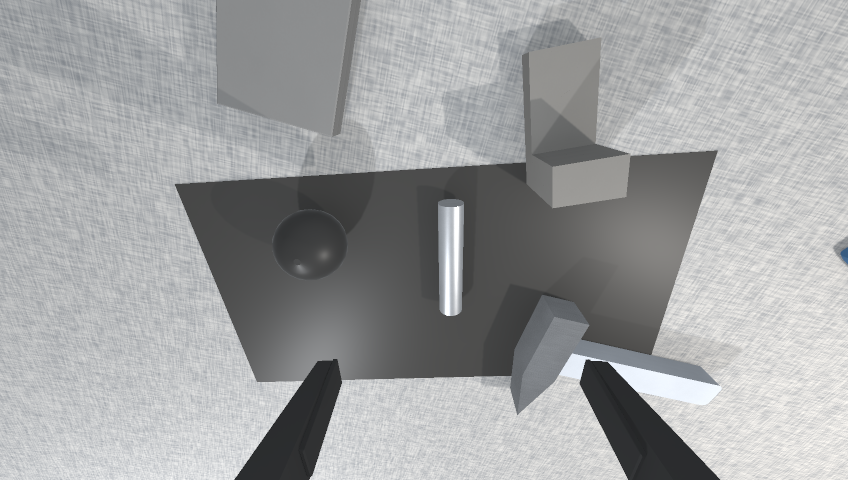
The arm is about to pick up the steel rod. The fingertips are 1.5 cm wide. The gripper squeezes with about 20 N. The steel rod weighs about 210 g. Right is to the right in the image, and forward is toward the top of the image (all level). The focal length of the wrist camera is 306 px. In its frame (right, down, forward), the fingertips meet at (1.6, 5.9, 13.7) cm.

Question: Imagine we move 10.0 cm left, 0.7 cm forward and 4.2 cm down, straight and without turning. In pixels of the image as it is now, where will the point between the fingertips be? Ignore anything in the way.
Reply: (279, 297)

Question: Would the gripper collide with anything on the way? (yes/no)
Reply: no
